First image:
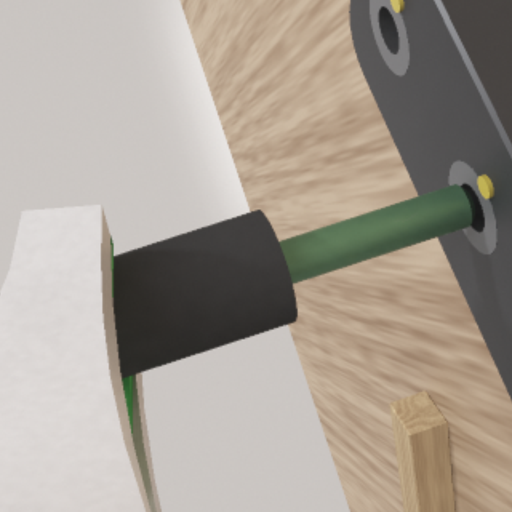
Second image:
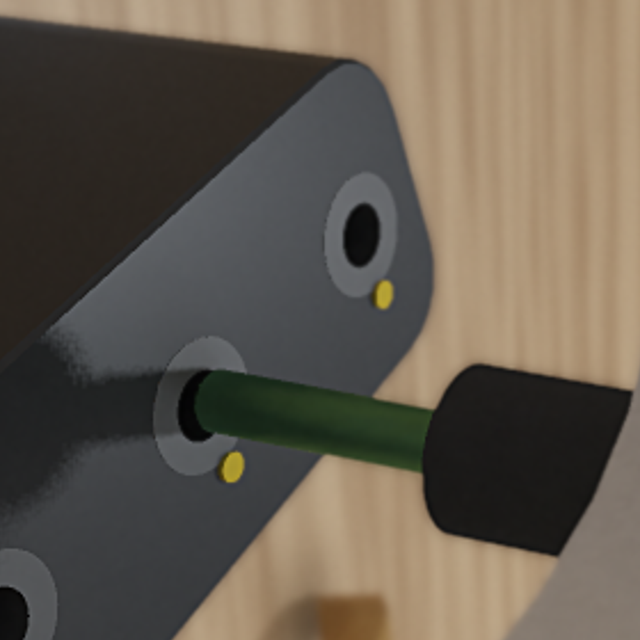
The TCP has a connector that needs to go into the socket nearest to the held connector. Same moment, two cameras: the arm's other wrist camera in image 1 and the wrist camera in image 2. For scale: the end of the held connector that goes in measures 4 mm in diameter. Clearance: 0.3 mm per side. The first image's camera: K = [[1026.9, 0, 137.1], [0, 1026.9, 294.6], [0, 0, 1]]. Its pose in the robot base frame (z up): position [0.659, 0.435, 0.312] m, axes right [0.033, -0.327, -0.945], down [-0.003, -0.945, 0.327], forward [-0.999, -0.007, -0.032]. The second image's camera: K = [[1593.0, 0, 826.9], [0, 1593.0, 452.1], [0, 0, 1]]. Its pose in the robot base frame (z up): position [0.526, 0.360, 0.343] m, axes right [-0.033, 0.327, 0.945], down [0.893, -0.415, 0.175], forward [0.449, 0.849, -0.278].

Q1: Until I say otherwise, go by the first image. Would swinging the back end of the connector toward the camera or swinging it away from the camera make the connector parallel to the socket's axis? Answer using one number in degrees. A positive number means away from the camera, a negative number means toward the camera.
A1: +1
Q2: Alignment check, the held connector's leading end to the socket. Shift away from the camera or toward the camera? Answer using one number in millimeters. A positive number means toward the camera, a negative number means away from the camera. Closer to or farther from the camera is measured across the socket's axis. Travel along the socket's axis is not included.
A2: 0
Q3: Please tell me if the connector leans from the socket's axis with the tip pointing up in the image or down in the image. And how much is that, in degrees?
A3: down, 1 degree
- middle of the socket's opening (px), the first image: x=472, y=207
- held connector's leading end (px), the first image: x=467, y=203
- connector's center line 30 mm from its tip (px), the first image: x=146, y=308
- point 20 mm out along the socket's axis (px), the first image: x=259, y=281
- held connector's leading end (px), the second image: x=208, y=399
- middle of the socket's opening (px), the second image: x=202, y=406
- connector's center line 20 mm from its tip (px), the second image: x=498, y=455
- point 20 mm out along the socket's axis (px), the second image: x=488, y=463
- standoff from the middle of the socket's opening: 0 mm
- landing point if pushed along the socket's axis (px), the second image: x=206, y=398
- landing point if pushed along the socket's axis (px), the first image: x=469, y=203
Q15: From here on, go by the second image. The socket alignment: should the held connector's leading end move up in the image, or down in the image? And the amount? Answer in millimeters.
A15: down, 1 mm
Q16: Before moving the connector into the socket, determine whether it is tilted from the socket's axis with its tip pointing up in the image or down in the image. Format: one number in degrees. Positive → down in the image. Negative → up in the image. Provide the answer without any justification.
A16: 0
